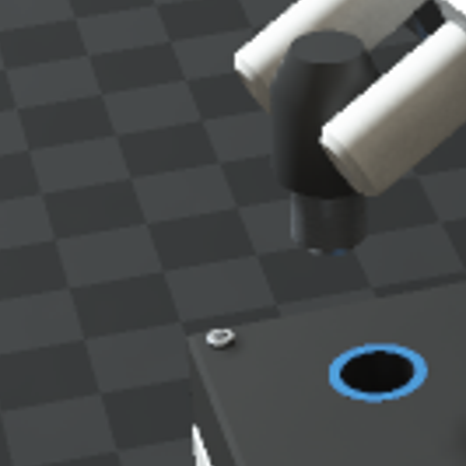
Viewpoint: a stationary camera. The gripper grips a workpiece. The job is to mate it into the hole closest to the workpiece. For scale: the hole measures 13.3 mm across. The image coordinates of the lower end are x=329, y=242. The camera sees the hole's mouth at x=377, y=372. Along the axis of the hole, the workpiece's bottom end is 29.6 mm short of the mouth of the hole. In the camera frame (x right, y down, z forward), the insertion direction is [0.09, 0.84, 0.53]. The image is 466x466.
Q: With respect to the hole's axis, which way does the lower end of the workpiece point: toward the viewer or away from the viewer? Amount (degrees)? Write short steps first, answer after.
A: If it were straight, the workpiece would be seen about 58° from end-on
It's seen about 59° from end-on
Its back end leans 59 - 58 = 1° away from the viewer, so its lower end points toward the viewer
Answer: Toward, 1 deg
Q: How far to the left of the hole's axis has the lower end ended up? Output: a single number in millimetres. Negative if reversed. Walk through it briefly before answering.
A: Lower end at x=329, y=242, hole at x=377, y=372
Gap along the axis ≈ 29.6 mm
Pushed straight in, it lands at x=339, y=384
Its miss has a component of 38.6 px to the left
Scale that way ≈ 5.71 px/mm
Offset = 38.6 / 5.71 = 6.8 mm
Answer: 6.8
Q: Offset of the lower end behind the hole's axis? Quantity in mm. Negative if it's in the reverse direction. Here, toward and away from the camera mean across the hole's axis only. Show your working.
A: Lower end at x=329, y=242, hole at x=377, y=372
Gap along the axis ≈ 29.6 mm
Pushed straight in, it lands at x=339, y=384
Its miss has a component of 10.0 px toward the viewer
Scale that way ≈ 3.25 px/mm
Offset = 10.0 / 3.25 = 3.1 mm
Answer: -3.1
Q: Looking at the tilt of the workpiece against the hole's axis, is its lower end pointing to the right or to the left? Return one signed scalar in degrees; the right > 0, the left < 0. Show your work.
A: Lower end at x=329, y=242
30 mm back along its center line: x=327, y=85
If it were straight, that would be at x=317, y=87
The difference has a component of 9.8 px to the right
At about 6.09 px/mm, that's 9.8 / 6.09 = 1.6 mm
Its back end leans asin(1.6 / 30) = 3° that way, so its lower end points to the left
Answer: -3
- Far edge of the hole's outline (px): x=375, y=351
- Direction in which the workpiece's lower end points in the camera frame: [0.03, 0.86, 0.51]
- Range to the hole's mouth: 51.4 cm
